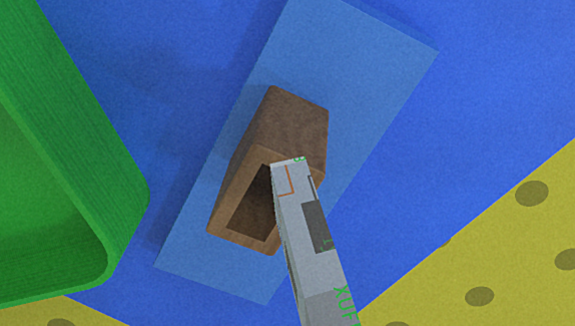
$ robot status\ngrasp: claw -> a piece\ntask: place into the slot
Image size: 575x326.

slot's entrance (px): [263, 204]
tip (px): [289, 189]
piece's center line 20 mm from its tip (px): [311, 266]
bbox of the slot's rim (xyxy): [225, 163, 303, 242]
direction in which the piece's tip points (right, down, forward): [-0.32, -0.60, 0.74]

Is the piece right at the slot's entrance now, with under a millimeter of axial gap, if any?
no
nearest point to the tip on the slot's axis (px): [254, 242]
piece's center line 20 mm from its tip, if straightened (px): [278, 257]
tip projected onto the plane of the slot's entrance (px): [295, 153]

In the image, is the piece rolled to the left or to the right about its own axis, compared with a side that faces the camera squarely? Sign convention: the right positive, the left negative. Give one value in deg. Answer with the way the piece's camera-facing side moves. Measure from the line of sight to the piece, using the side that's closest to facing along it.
7

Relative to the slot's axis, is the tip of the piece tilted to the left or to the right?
left

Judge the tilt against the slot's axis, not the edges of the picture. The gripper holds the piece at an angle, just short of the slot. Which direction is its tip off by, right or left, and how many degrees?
Left, 20 degrees

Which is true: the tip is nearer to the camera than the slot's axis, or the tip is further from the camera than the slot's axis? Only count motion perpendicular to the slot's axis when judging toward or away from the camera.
nearer

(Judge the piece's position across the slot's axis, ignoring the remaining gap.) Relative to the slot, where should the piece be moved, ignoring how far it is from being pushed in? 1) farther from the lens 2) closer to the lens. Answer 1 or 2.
1

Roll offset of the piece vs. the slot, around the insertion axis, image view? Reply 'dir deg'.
ccw 29

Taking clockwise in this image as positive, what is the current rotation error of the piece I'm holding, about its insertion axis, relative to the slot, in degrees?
-29°

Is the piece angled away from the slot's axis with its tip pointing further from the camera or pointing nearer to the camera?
nearer

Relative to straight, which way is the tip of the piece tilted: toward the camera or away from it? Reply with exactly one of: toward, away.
toward
